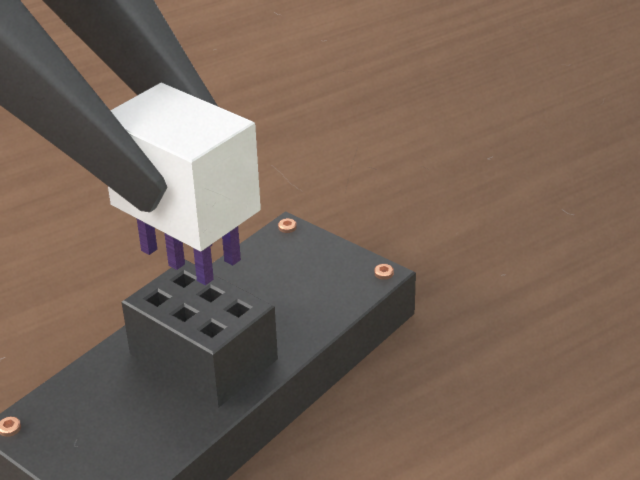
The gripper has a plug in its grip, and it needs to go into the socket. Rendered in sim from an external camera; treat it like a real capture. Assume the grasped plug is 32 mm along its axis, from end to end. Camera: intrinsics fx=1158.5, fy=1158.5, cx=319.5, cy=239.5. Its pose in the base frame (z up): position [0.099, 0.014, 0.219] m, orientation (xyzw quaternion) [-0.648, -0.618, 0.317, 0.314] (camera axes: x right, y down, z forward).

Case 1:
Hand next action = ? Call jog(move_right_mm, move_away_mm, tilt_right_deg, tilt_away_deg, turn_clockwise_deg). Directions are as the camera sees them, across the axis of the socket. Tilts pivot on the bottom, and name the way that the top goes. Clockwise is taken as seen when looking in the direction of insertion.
jog(0.3, 0.3, 0, 0, 0)
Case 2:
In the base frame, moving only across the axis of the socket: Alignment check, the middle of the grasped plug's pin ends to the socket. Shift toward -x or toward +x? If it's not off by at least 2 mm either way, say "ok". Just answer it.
ok
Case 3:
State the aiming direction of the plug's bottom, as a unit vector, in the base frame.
[0.00, 0.00, -1.00]
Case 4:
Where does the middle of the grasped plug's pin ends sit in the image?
[190, 255]
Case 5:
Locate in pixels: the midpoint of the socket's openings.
[197, 302]
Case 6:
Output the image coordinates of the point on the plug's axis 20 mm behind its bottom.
[181, 174]
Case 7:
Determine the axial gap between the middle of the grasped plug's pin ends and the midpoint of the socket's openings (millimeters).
13.0
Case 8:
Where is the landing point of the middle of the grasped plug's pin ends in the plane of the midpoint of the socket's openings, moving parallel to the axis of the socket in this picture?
[196, 303]
